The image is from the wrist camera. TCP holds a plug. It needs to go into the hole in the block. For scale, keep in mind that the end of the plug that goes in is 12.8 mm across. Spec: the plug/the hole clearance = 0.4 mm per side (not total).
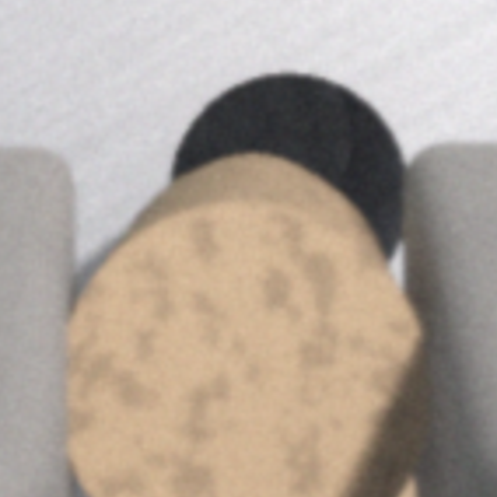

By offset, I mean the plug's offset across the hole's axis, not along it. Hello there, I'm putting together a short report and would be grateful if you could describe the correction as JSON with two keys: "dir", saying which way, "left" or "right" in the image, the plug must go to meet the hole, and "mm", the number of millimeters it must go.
{"dir": "right", "mm": 2}

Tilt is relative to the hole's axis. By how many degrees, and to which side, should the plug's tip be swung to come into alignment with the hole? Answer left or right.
3 degrees, left

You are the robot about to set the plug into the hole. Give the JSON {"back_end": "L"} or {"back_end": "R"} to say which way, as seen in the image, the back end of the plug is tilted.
{"back_end": "L"}

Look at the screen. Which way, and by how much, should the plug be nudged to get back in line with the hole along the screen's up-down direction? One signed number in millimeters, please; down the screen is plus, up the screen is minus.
-2 mm

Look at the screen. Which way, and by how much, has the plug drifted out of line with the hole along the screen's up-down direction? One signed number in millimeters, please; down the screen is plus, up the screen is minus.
+2 mm

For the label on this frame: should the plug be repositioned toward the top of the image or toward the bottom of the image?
Top
